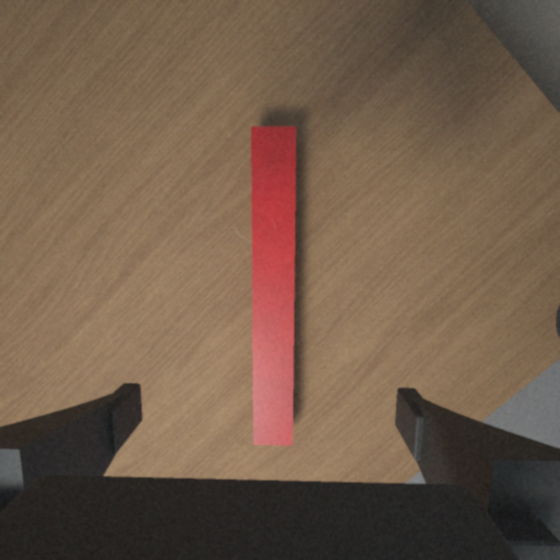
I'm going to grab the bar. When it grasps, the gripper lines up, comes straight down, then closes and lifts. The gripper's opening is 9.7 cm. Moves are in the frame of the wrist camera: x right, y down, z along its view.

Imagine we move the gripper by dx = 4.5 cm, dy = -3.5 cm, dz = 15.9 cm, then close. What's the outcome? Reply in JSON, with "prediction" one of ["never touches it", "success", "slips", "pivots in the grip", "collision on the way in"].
{"prediction": "collision on the way in"}

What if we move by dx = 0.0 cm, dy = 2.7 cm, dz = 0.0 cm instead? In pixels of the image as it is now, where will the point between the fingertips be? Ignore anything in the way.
(267, 475)

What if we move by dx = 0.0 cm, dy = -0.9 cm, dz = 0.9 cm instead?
(268, 375)

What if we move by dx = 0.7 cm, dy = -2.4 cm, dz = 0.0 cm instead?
(285, 341)

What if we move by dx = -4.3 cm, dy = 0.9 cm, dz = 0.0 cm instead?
(155, 428)

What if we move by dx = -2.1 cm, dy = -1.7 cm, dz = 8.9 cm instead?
(241, 326)

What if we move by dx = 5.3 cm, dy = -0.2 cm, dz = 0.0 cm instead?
(406, 399)

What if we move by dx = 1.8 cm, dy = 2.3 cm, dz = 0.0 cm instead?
(313, 464)

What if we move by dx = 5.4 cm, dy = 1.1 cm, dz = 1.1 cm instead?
(398, 421)
